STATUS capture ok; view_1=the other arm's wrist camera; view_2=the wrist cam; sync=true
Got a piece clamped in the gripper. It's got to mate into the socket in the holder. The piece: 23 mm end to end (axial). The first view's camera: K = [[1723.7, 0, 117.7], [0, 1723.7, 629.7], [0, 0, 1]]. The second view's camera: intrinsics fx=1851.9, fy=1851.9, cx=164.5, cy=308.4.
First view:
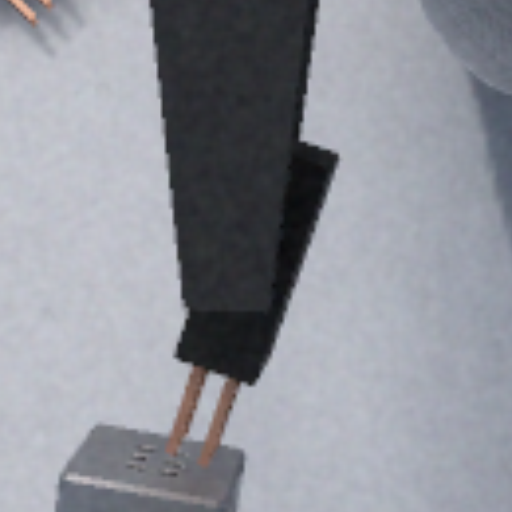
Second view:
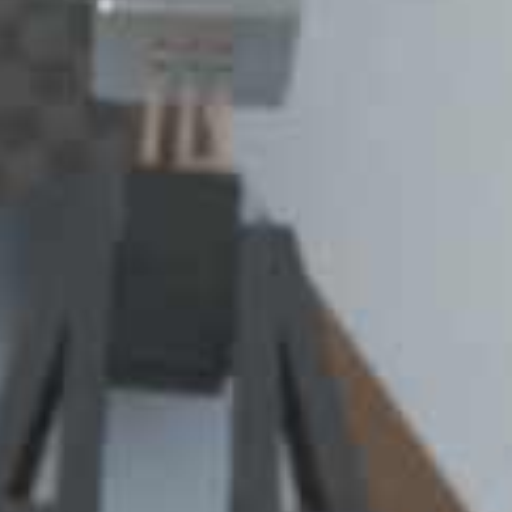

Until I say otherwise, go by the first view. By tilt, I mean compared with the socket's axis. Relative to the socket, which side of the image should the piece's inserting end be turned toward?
Right
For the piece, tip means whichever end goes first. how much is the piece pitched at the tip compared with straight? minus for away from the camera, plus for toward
-2°
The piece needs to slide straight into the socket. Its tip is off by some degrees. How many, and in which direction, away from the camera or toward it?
2 degrees, away from the camera.
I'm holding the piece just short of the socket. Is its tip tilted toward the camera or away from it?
Away from the camera.
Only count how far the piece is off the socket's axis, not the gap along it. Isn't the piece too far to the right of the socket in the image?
Yes
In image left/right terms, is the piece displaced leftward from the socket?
No
